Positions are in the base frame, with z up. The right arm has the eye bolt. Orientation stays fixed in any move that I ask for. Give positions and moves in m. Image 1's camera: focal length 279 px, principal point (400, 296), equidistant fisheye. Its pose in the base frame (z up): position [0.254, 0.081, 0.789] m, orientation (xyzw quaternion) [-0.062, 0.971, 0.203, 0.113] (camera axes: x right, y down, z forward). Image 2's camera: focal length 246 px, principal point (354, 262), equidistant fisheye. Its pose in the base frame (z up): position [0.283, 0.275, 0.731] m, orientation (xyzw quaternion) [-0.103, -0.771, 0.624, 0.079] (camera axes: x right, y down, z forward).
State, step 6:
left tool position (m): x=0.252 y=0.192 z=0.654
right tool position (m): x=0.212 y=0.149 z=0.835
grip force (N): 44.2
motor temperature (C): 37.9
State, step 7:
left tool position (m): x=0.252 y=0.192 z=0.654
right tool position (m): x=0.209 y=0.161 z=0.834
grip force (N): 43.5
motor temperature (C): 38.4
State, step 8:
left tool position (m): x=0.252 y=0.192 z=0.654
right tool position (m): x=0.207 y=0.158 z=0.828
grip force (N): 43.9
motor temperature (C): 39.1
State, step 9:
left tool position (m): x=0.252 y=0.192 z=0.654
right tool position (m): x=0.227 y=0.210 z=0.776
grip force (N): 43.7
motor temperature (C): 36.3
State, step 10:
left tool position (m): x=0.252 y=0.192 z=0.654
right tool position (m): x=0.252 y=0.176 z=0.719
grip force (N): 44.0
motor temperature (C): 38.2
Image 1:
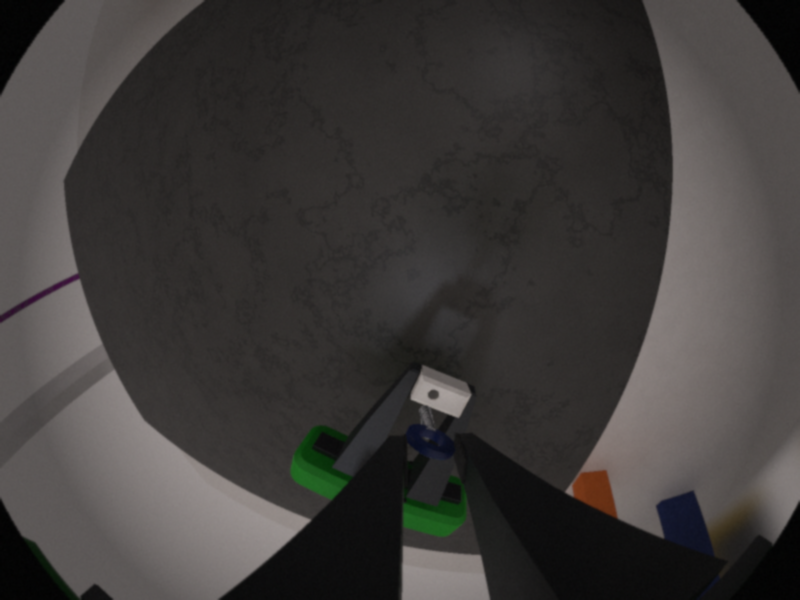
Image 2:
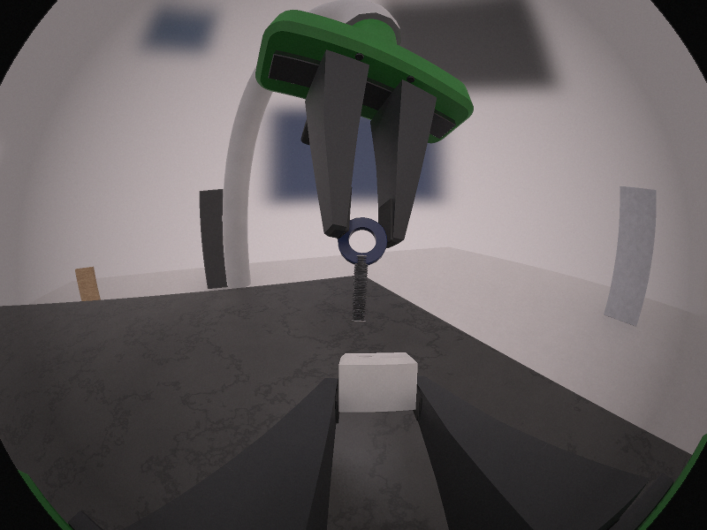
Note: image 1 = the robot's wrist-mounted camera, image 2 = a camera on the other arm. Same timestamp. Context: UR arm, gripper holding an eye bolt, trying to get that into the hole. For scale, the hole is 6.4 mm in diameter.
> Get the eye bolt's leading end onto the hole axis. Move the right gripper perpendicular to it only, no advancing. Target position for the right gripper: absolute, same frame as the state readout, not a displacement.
x=0.248 y=0.173 z=0.717

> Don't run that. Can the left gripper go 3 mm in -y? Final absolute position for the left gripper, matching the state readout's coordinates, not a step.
x=0.252 y=0.189 z=0.654
